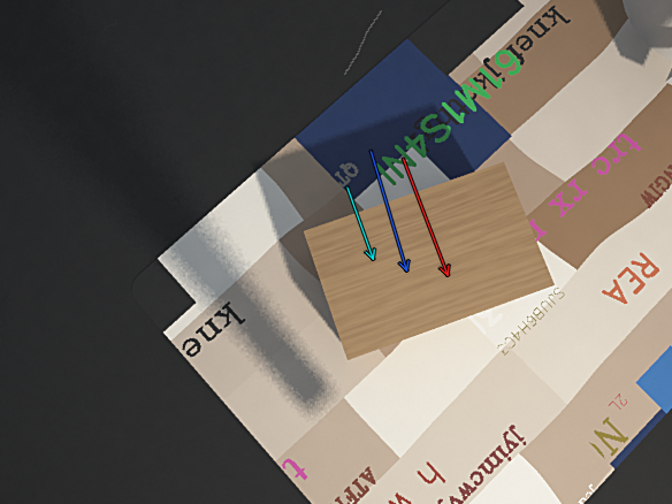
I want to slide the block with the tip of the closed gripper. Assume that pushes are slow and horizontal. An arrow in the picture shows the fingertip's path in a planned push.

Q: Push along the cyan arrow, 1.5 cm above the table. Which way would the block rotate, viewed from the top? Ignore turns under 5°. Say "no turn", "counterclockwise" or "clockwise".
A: counterclockwise
